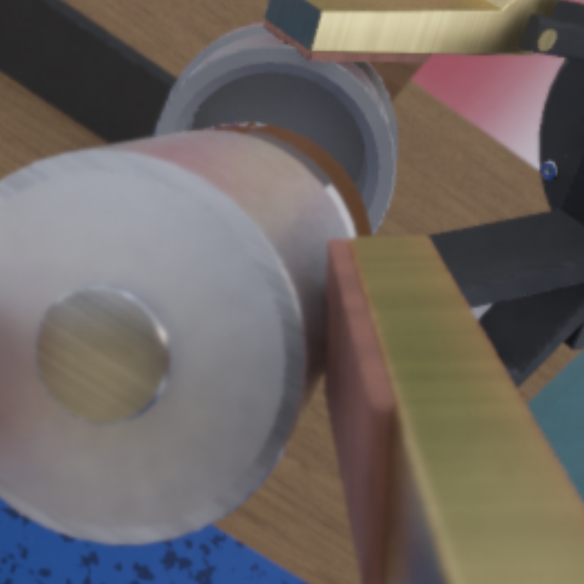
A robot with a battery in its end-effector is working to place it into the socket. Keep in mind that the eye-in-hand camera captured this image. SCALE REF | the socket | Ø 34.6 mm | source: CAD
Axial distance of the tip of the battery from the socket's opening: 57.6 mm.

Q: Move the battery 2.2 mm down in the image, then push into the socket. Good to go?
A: Not yet. Tilt the battery's back end 6.9 degrees right and 7.9 degrees down in the image, pivoting on its tip. Then make that move, and slide it straight in.
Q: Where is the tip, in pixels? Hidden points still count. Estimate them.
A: x=247, y=246
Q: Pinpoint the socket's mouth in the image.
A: x=271, y=168
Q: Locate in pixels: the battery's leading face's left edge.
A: x=129, y=240
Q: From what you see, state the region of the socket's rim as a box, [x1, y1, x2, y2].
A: [177, 74, 366, 259]
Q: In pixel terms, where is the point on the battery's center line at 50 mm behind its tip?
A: x=142, y=324
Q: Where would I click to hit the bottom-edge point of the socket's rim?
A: x=269, y=259
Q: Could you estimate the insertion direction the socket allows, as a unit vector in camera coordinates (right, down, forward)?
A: [0.12, -0.26, 0.96]
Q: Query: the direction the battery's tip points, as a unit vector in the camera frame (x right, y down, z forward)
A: [0.24, -0.12, 0.96]
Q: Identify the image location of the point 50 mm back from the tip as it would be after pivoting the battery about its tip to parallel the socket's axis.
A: x=207, y=402
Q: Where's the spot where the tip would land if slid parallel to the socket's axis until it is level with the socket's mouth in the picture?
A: x=271, y=156
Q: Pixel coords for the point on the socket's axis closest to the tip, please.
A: x=247, y=262
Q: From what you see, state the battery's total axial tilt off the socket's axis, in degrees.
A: 10.5 degrees
